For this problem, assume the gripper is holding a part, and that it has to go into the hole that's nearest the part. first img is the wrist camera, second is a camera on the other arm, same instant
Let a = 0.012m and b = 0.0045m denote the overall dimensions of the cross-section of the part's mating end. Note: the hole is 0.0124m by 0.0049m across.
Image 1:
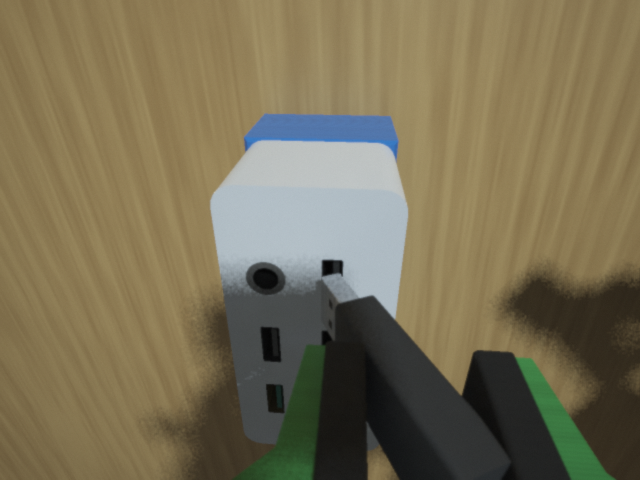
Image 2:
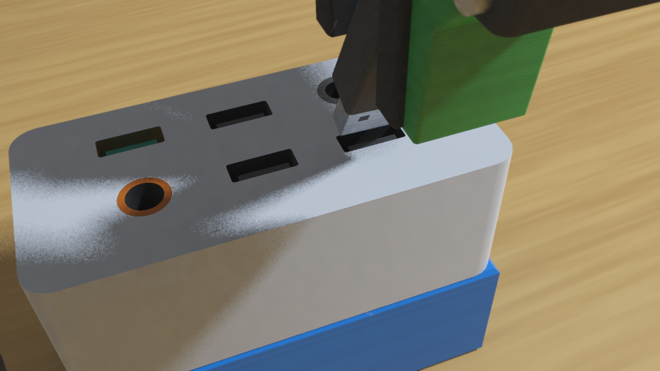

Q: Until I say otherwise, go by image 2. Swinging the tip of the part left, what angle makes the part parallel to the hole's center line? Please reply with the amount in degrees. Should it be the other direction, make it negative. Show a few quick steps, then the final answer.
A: Tip at (366, 118)
10 mm back along its center line: (379, 91)
If it were straight, that would be at (367, 73)
The difference has a component of 12.7 px right
At about 5.84 px/mm, that's 12.7 / 5.84 = 2.2 mm
Its back end leans asin(2.2 / 10) = 13° that way, so its tip points left
Final answer: -13

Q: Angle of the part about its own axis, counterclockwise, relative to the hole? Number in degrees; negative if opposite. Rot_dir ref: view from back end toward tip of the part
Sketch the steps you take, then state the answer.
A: Across its tip, its midline runs from (335, 125) to (395, 111)
Matched to the hole, that would run from (335, 125) to (395, 111)
So it's rolled about 0°
Final answer: 0

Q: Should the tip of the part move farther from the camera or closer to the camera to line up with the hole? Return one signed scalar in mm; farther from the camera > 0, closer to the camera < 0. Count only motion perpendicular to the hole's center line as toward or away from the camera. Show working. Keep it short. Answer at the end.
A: Image 2: tip at (366, 118), hole at (370, 136)
Image 1: tip at (330, 297), hole at (332, 282)
Let g be the gap along the axis, d the offset away from image 2's camera, and s the offset to the right in image 2
s ≈ -0.9 mm
In image 2 it looks 3.2 mm out along the axis: 0.76 g + 0.65 d = 3.2
In image 1 it looks -0.2 mm across the axis (right is positive): -0.94 d + 0.35 s = -0.2
Solving: g = 4.3 mm, d = -0.1 mm
Final answer: 0.1

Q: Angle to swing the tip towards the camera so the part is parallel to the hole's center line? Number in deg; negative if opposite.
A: 23

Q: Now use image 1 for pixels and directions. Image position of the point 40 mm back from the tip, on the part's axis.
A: (439, 454)

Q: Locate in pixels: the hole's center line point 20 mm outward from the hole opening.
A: (326, 345)

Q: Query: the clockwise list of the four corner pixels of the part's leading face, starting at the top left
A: (320, 276), (339, 272), (338, 316), (320, 320)

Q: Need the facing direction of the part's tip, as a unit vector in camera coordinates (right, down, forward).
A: [-0.36, -0.42, 0.83]

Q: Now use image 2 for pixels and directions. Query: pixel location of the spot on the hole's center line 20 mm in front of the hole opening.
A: (373, 45)

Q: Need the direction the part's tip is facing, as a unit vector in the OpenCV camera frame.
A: [-0.18, 0.37, 0.91]

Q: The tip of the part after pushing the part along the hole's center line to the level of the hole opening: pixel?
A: (365, 136)

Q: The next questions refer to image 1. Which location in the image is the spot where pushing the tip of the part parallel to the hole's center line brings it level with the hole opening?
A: (331, 285)
